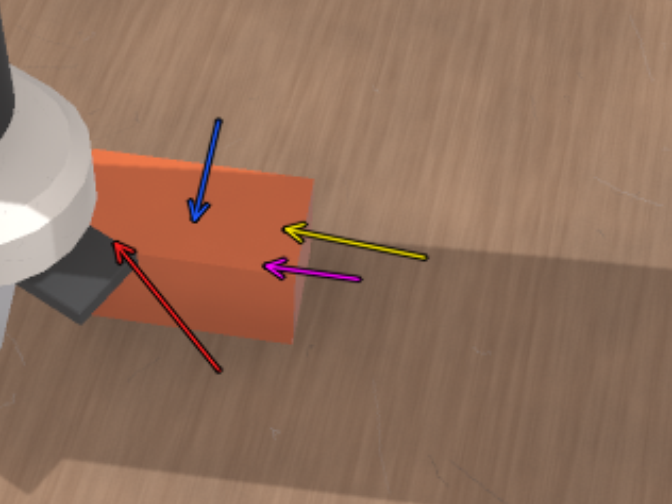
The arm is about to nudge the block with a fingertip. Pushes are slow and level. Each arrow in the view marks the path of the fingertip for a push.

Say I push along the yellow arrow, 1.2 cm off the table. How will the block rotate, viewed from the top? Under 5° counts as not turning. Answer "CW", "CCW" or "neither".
CCW
